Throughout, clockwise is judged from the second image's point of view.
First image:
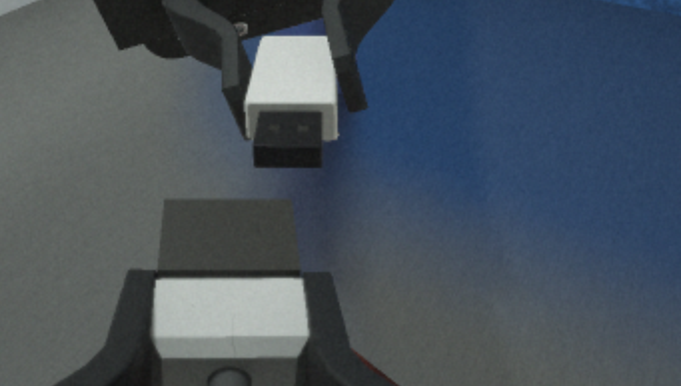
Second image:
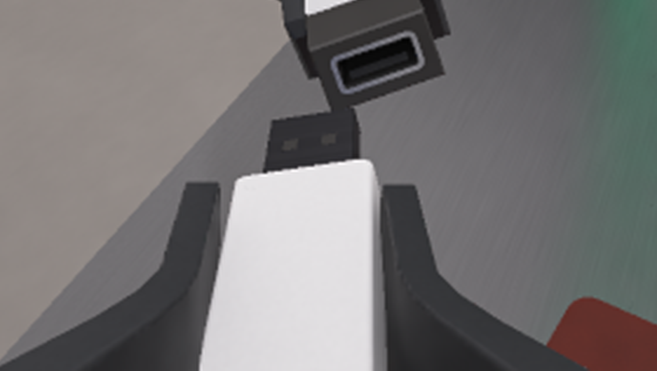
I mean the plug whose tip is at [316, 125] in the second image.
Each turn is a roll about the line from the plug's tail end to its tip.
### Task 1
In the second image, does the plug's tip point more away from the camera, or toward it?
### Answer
away

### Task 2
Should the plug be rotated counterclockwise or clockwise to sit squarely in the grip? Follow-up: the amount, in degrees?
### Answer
clockwise, 14°
